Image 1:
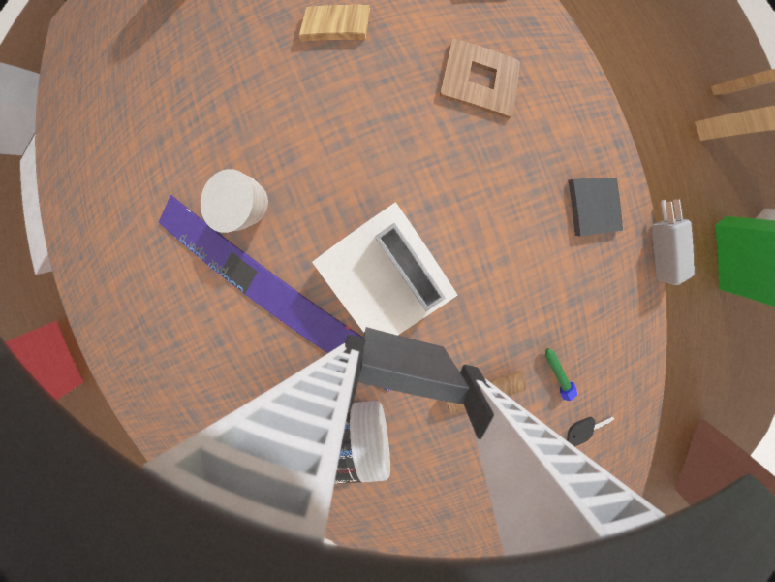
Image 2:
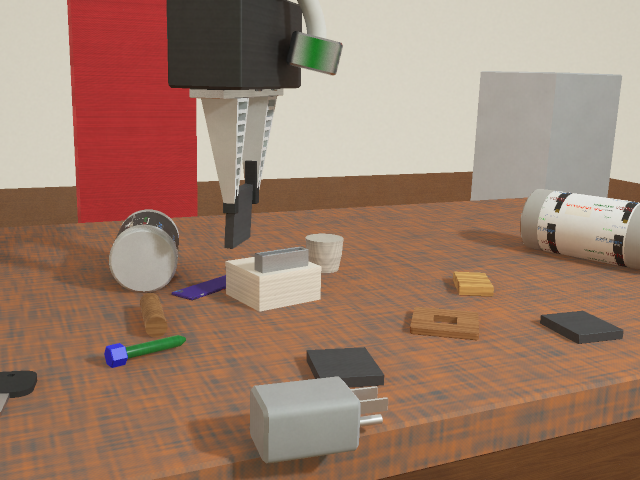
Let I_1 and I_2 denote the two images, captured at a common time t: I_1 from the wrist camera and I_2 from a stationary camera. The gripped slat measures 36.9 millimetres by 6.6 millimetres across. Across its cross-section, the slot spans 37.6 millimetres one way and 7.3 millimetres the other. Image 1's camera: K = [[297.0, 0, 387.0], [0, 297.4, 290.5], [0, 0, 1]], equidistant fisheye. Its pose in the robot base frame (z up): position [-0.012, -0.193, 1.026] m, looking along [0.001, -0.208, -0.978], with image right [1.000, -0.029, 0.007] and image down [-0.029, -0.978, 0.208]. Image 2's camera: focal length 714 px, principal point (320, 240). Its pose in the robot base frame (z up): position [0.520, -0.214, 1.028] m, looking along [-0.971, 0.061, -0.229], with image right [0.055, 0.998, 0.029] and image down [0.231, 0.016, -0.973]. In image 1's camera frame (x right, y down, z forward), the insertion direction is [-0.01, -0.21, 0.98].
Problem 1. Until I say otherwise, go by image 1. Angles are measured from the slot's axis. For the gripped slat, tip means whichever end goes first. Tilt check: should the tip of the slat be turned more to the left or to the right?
right
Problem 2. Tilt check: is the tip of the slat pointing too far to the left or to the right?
left
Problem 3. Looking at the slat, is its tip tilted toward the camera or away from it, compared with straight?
away
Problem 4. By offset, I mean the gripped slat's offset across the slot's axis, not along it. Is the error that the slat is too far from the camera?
Yes
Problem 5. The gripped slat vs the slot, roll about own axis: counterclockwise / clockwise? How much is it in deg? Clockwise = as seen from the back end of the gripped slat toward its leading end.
39° counterclockwise
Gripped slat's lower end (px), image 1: (403, 343)
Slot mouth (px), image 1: (411, 268)
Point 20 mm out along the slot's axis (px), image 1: (415, 275)
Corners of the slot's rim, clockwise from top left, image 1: (380, 237), (393, 228), (440, 297), (427, 306)
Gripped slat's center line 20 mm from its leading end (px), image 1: (408, 360)
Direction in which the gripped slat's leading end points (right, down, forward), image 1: [-0.04, -0.16, 0.99]
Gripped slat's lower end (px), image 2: (237, 242)
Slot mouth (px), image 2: (282, 251)
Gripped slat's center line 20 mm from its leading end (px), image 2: (238, 216)
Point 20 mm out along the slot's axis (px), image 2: (282, 225)
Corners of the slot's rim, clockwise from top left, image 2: (258, 253), (299, 247), (305, 249), (263, 255)
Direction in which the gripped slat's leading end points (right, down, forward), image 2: [-0.08, 0.96, 0.26]
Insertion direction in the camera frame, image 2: [-0.03, 0.97, 0.23]
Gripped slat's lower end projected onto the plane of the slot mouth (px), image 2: (237, 249)
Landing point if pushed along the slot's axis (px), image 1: (402, 339)
